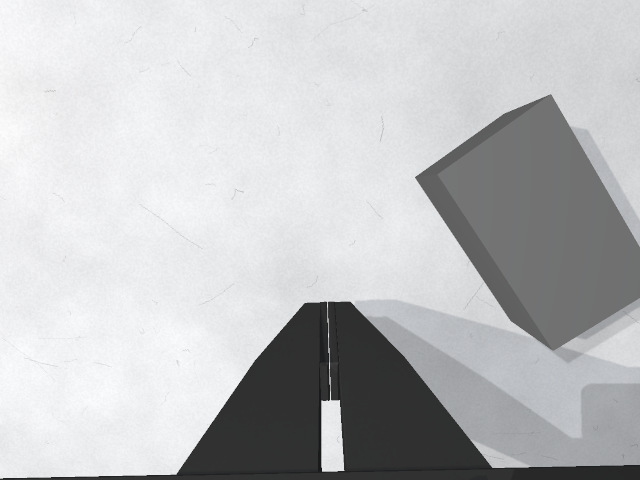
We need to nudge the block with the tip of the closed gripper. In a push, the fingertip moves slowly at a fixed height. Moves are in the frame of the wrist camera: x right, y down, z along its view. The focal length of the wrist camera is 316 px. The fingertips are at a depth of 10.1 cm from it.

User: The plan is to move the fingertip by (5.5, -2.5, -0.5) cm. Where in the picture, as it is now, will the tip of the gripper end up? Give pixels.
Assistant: (508, 239)

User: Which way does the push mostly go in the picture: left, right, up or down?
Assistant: right

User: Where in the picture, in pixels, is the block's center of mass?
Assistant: (527, 226)

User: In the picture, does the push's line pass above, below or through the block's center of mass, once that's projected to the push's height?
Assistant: Through it

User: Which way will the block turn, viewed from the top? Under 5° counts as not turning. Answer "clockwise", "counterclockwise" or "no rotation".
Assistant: no rotation

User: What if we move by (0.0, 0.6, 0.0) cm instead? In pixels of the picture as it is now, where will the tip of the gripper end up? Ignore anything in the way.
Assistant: (327, 335)
